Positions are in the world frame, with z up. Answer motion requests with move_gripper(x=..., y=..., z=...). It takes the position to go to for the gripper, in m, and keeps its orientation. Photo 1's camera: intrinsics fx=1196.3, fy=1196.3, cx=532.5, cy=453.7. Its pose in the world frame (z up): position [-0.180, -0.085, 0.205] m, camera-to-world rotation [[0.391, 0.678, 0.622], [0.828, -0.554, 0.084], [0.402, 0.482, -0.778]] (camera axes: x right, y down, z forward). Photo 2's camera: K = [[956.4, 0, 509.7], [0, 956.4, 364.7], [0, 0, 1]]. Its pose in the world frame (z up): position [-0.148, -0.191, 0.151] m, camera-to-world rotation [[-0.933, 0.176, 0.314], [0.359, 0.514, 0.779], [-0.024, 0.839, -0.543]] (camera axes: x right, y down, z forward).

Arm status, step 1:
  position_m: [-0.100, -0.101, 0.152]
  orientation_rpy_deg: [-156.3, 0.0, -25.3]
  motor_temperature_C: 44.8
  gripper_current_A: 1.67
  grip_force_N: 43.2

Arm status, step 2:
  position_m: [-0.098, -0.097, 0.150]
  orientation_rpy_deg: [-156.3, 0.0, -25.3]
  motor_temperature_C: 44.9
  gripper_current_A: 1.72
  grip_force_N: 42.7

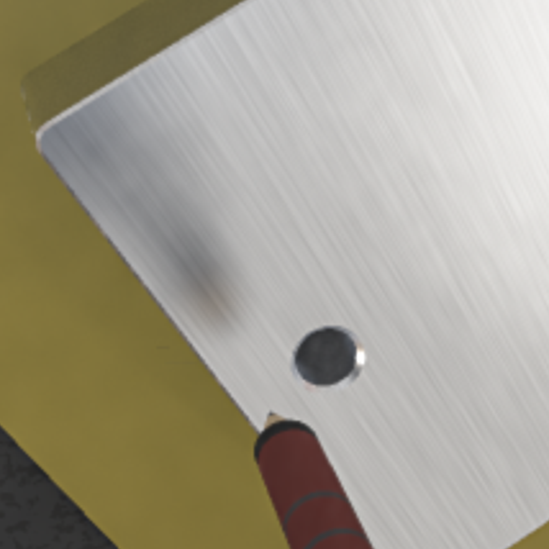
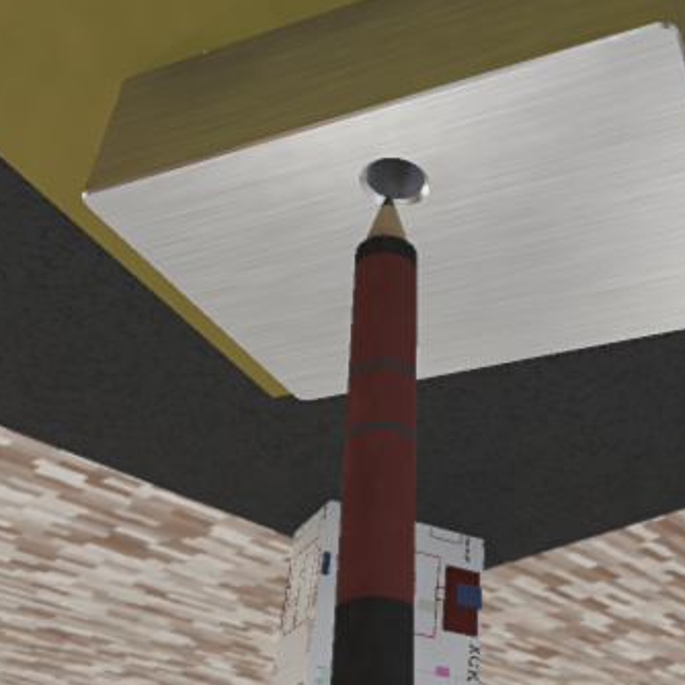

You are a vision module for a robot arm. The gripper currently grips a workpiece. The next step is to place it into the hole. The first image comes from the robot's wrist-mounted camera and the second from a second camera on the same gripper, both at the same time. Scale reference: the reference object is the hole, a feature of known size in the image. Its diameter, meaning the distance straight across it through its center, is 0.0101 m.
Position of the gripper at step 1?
[-0.100, -0.101, 0.152]
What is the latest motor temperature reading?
44.9 C
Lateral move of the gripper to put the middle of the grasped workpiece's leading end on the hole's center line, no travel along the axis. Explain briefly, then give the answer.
Now at [-0.098, -0.097, 0.150]
Move by [0.006, 0.011, 0.000]
x: -0.098 + 0.006 = -0.092
y: -0.097 + 0.011 = -0.086
z: 0.150 + 0.000 = 0.150
Answer: move_gripper(x=-0.092, y=-0.086, z=0.150)
